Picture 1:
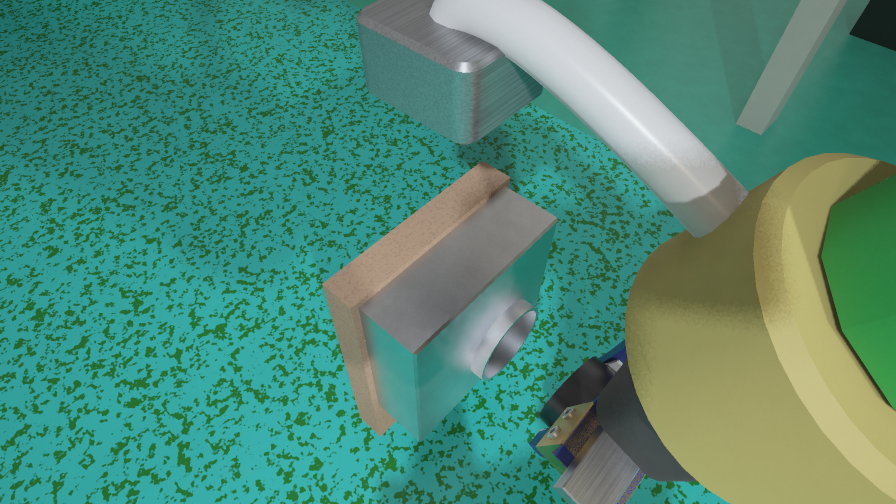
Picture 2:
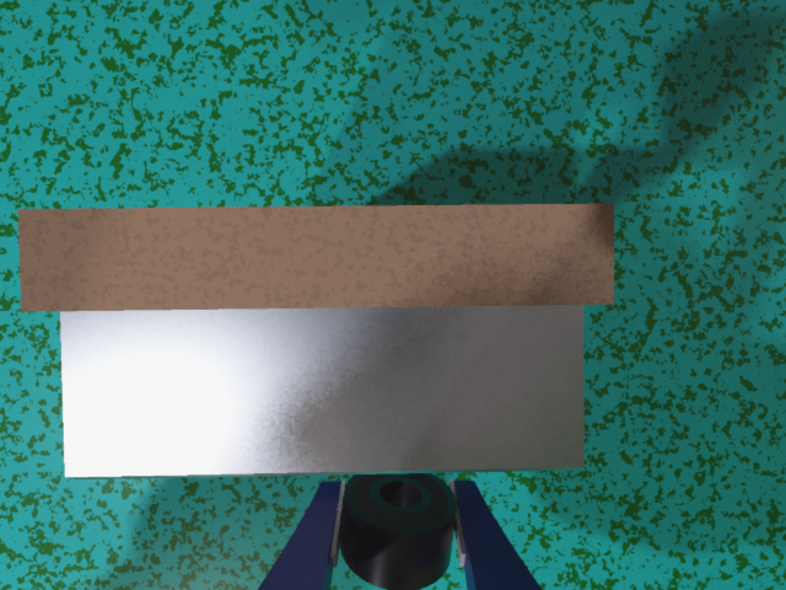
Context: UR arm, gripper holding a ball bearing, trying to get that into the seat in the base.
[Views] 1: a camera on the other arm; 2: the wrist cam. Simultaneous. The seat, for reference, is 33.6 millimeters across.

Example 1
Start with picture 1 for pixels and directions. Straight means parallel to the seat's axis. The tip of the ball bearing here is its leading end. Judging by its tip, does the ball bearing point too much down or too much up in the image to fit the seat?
up

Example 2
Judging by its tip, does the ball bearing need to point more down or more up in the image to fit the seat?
down

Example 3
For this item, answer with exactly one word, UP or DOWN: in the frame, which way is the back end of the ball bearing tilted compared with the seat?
DOWN

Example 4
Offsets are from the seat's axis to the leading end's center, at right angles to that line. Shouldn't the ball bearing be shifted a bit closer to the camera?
Yes

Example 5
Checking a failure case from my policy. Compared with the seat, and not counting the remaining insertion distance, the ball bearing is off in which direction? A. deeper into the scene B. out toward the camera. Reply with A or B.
A
